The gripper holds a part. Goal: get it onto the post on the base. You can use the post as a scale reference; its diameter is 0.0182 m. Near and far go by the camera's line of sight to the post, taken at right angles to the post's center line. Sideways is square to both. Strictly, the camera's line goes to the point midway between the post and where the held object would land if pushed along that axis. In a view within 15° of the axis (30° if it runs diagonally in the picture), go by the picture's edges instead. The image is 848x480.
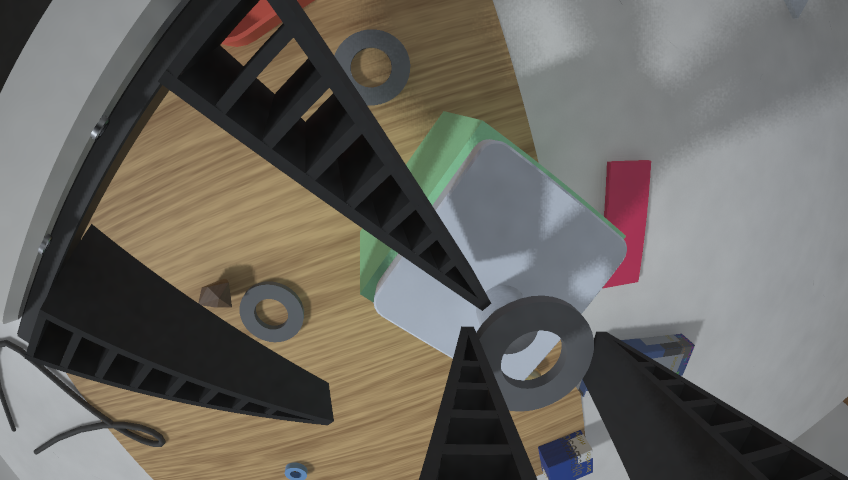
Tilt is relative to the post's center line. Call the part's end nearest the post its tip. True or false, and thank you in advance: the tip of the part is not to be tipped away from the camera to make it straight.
False
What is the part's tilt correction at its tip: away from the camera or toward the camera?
The tip needs 1.7° away from the camera.
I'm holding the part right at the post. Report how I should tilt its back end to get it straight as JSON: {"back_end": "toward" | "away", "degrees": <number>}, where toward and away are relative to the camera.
{"back_end": "toward", "degrees": 1.7}
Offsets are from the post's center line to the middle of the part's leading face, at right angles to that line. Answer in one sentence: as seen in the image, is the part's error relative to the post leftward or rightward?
Its error is rightward.
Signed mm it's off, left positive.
-2.2 mm
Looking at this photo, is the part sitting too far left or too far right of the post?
It's sitting too far right.
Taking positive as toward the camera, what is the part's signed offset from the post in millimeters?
-5.1 mm
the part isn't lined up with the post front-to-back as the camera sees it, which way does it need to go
forward, toward the camera
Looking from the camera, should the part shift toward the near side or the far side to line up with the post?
Near side
